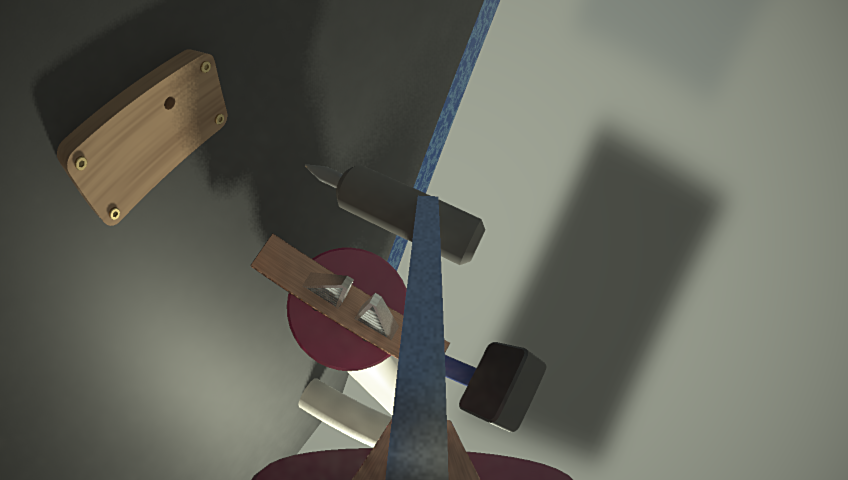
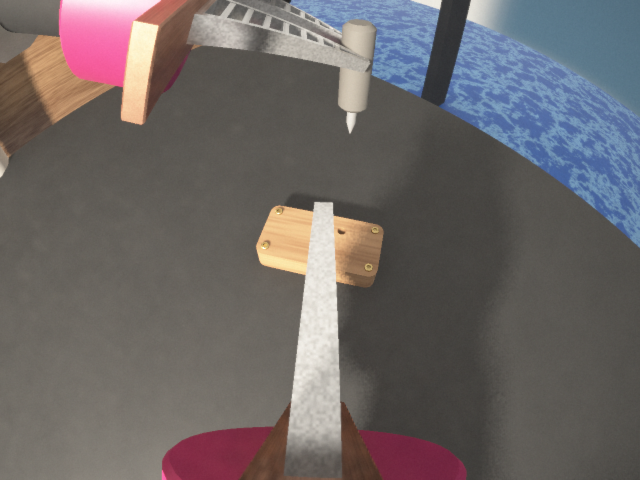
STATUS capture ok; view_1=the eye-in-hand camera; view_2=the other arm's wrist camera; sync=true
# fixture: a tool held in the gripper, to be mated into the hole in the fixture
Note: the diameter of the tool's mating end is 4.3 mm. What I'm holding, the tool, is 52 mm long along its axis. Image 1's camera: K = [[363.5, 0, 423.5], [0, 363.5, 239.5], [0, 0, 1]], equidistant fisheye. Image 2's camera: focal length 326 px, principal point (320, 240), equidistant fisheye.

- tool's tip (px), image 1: (305, 165)
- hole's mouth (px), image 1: (169, 103)
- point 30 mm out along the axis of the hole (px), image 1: (213, 122)
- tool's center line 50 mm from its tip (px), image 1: (469, 241)
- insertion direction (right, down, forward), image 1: [-0.89, -0.43, 0.16]
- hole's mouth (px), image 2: (341, 231)
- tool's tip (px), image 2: (350, 133)
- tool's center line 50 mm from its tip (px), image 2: (359, 28)
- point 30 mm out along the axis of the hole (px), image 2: (345, 198)
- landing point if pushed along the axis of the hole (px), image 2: (339, 229)
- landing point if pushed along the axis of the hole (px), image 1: (167, 103)
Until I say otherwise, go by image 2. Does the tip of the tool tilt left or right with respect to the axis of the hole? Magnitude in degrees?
0°
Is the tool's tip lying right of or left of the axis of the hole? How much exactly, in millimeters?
left, 1.1 mm
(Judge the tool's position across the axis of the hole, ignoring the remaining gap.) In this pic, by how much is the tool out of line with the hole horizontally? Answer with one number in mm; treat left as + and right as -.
+1.1 mm
